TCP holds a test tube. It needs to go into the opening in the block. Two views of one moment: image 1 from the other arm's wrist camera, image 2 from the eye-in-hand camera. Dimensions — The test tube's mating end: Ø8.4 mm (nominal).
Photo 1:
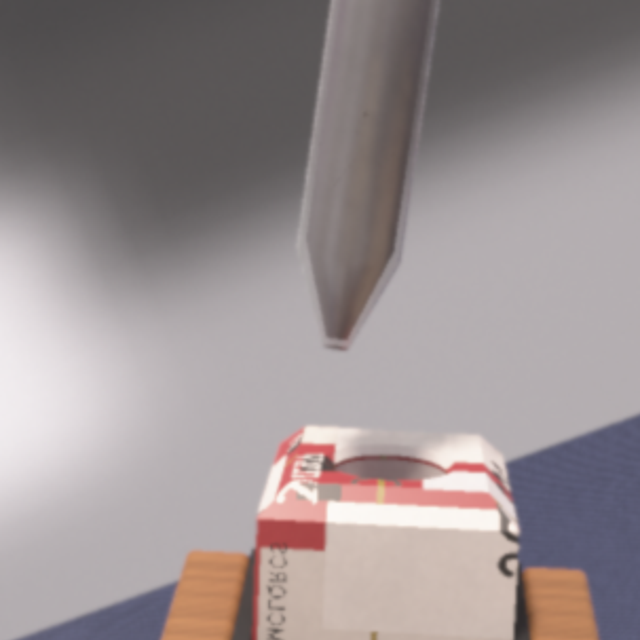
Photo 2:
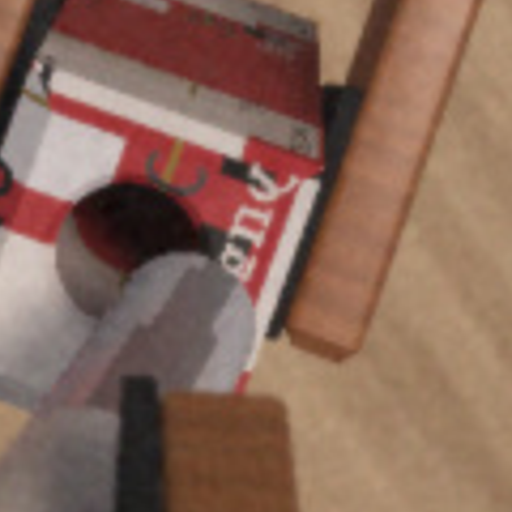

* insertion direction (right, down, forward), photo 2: [0.09, -0.03, 1.00]
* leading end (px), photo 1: [335, 347]
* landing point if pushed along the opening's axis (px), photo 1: [330, 464]
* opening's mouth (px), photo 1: [390, 461]
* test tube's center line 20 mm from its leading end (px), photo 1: [371, 100]

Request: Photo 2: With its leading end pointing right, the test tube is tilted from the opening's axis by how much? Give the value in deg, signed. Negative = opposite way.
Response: 6

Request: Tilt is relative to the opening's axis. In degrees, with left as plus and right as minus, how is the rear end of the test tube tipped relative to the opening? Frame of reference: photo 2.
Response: +6°
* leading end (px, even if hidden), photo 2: [203, 294]
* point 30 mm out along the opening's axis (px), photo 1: [407, 95]
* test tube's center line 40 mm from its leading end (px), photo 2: [88, 485]
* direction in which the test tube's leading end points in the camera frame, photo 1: [-0.14, 0.99, 0.09]
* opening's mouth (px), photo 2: [127, 257]
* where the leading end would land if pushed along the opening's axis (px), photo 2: [207, 259]

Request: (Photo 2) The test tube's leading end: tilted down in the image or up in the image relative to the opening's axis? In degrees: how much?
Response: up, 1°

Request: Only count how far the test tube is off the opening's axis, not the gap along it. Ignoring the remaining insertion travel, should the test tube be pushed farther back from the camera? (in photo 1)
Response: Yes.

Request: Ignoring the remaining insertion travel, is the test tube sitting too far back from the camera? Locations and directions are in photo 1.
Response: No.
